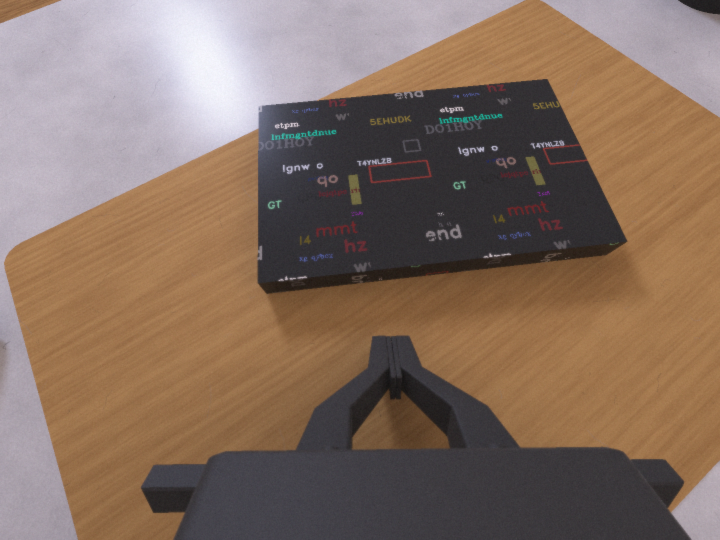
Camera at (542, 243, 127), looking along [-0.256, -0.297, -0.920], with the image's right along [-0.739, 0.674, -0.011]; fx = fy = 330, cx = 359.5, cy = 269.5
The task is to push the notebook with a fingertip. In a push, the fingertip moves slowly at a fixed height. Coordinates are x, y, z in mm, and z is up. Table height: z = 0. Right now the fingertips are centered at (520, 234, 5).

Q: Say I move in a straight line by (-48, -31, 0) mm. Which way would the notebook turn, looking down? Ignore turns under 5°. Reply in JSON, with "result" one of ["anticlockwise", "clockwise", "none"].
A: {"result": "none"}

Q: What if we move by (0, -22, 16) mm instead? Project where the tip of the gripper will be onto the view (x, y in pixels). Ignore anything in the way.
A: (348, 290)

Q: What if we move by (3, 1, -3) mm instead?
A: (387, 356)
